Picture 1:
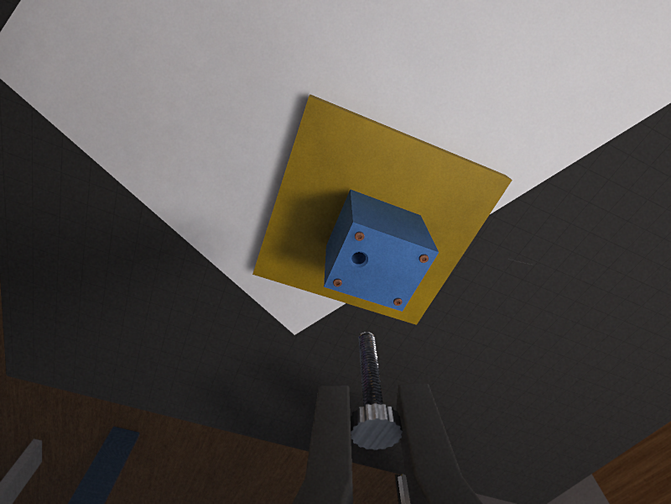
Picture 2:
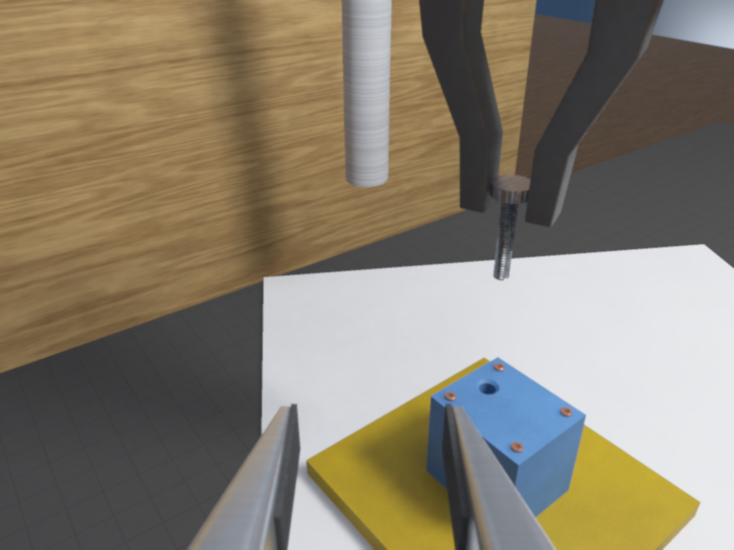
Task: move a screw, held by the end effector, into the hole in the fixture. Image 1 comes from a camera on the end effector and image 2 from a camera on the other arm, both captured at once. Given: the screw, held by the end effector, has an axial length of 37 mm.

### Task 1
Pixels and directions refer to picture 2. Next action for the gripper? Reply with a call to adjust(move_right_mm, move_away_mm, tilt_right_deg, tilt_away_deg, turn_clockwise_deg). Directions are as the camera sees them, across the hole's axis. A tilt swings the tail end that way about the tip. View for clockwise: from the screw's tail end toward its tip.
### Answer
adjust(0.0, 0.5, 0, 0, 0)
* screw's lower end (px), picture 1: (366, 337)
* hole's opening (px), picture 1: (358, 259)
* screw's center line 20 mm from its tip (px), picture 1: (371, 383)
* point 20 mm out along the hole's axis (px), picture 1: (361, 283)
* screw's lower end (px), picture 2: (500, 276)
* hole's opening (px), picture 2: (487, 386)
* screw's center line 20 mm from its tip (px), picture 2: (506, 227)
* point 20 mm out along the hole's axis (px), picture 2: (492, 348)
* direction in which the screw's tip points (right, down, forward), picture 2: [0.00, 0.86, 0.52]
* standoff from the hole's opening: 53.2 mm
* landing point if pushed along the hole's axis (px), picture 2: (487, 387)
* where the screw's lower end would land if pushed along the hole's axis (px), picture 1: (359, 260)
